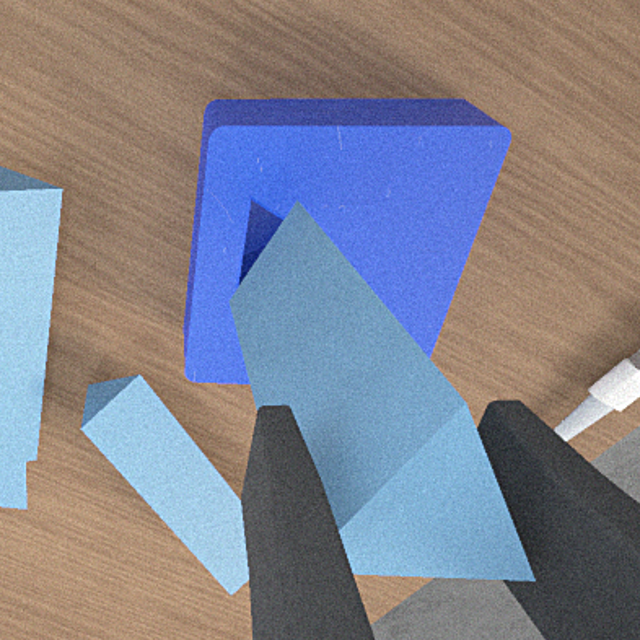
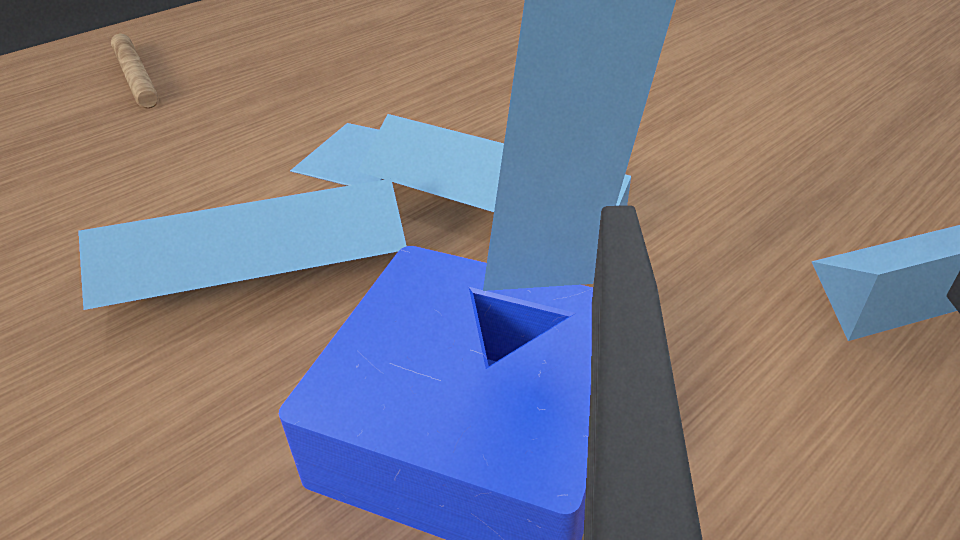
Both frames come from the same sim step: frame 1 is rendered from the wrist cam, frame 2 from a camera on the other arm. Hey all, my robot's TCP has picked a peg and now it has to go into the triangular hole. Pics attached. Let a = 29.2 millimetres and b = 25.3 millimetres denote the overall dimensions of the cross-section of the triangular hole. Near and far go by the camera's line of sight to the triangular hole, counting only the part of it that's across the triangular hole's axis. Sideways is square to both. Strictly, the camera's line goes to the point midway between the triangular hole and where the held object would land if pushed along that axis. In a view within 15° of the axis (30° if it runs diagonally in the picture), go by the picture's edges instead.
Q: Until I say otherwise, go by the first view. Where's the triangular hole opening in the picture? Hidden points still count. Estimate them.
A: [274, 254]

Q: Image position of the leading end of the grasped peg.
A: [289, 268]

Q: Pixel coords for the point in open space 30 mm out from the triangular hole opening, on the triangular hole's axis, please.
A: [288, 303]

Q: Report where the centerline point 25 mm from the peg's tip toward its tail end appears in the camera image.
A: [307, 301]

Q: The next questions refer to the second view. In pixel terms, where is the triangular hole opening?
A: [510, 321]

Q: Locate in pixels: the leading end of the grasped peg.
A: [530, 264]

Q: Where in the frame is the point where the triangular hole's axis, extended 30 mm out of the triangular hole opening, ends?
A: [510, 235]

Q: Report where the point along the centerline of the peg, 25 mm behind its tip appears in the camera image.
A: [547, 185]

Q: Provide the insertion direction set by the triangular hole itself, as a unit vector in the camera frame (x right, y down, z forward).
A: [0.02, 0.76, 0.65]

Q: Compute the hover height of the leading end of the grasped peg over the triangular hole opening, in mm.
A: 22.0

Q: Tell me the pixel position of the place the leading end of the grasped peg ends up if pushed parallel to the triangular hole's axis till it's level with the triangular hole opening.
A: [529, 326]

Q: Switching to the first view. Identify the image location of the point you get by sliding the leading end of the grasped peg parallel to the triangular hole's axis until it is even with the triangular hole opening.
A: [278, 235]

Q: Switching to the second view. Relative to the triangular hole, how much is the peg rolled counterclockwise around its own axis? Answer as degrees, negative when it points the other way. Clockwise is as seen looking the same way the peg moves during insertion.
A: -28

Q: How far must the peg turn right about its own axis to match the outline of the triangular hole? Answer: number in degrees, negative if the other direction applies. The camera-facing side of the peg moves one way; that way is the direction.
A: +28

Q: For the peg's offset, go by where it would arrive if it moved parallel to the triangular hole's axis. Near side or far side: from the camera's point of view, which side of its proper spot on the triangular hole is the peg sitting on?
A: Near side

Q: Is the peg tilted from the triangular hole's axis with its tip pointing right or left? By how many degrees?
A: 7 degrees left

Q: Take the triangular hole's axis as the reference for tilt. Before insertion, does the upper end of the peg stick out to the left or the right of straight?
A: right

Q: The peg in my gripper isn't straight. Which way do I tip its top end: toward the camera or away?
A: Away from the camera.

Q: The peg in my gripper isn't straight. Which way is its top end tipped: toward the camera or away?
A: Toward the camera.
